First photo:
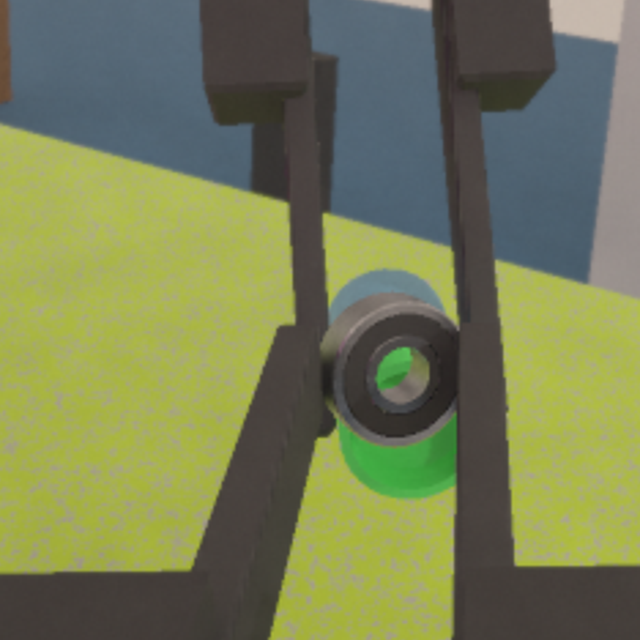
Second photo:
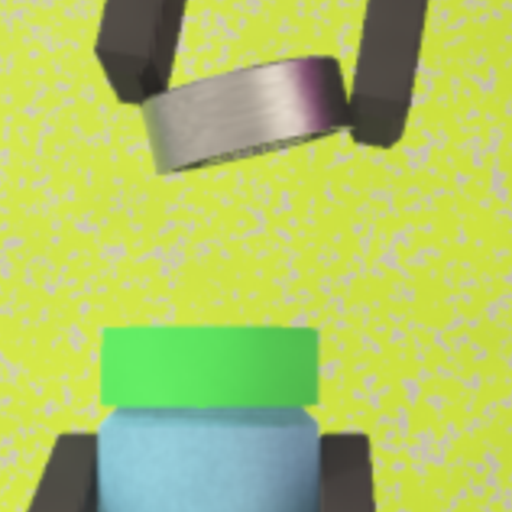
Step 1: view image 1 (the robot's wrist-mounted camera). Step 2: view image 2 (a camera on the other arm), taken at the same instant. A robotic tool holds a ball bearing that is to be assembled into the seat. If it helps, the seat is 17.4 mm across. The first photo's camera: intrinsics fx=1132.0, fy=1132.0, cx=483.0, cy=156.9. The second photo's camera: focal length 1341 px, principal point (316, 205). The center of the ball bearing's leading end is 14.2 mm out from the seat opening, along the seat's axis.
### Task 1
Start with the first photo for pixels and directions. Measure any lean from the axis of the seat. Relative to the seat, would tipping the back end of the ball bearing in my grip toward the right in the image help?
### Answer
No
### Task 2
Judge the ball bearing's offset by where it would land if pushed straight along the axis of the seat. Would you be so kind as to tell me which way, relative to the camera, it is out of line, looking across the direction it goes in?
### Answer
Toward the camera
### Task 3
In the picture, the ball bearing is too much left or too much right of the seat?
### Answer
Too much left
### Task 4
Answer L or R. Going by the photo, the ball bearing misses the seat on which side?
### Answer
L
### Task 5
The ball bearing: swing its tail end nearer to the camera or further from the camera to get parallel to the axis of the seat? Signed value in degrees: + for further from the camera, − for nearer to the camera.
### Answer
4
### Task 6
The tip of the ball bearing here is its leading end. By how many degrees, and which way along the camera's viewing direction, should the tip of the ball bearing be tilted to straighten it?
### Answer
4° toward the camera
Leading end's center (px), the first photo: (385, 362)
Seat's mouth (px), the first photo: (415, 430)
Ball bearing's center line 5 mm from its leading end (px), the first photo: (400, 373)
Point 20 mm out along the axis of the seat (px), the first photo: (436, 507)
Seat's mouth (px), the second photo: (211, 329)
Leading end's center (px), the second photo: (256, 150)
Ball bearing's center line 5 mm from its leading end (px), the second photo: (241, 92)
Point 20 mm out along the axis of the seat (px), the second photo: (213, 119)
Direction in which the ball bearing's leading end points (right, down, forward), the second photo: [0.24, 0.97, 0.00]
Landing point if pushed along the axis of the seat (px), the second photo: (255, 322)
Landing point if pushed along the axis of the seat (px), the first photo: (374, 319)
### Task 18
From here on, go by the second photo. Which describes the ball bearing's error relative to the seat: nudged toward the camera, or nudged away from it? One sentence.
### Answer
It's nudged toward the camera.
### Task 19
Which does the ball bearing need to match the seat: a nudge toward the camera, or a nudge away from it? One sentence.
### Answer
It needs a nudge away from the camera.
